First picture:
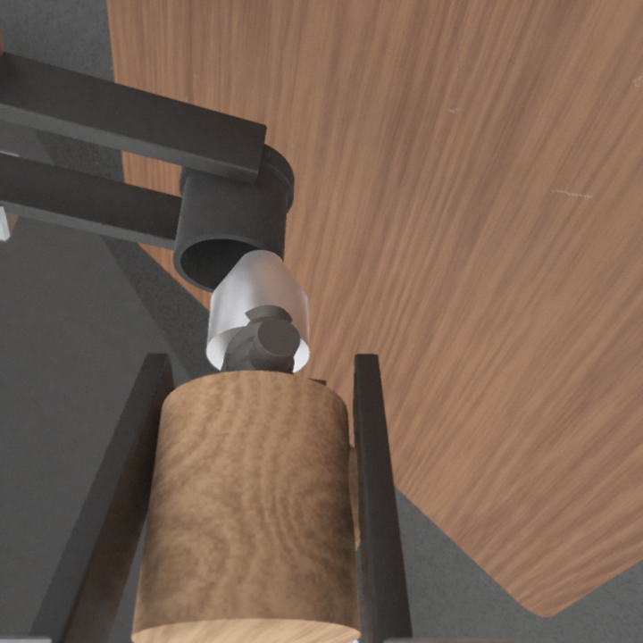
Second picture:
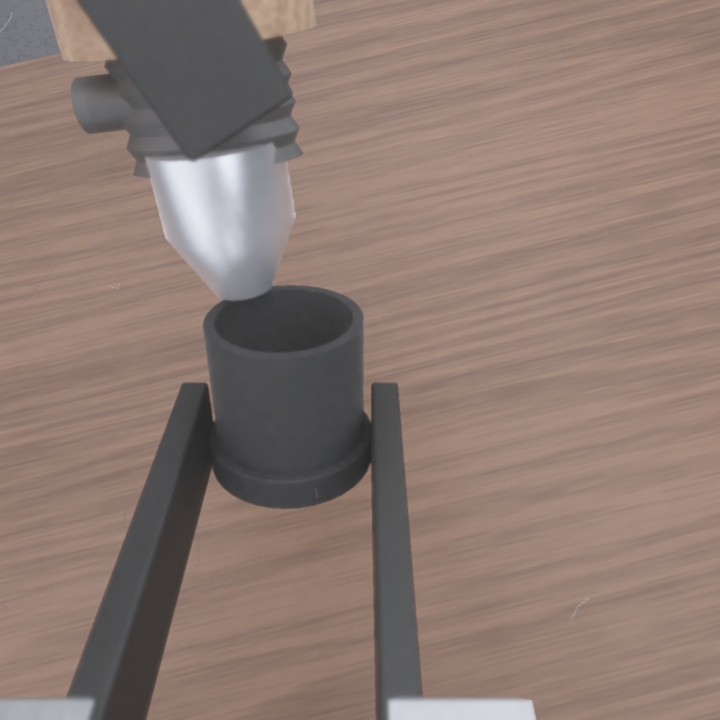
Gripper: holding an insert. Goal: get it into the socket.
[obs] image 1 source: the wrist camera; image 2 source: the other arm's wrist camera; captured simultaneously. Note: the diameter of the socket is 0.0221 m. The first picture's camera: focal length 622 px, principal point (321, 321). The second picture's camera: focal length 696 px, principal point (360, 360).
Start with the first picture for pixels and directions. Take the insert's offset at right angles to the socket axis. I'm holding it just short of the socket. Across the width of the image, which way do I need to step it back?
To the left.

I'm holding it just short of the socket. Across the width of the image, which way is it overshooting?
To the right.

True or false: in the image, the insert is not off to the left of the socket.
True

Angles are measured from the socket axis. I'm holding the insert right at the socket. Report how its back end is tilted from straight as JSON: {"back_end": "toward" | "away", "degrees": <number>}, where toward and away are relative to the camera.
{"back_end": "toward", "degrees": 6}

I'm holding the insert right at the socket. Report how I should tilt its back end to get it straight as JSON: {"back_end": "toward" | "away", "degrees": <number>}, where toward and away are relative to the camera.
{"back_end": "away", "degrees": 6}

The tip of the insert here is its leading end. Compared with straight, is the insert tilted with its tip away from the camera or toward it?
It's tilted with its tip away from the camera.

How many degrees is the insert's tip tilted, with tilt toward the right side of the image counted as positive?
-2°

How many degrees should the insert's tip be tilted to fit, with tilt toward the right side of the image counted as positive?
2°

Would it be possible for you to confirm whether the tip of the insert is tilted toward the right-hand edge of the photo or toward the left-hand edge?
It is tilted toward the left-hand edge.

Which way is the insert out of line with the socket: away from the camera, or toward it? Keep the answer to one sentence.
It is out of line toward the camera.

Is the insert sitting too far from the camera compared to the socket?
No

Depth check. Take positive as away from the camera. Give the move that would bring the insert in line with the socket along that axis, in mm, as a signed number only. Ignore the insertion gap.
+6.2
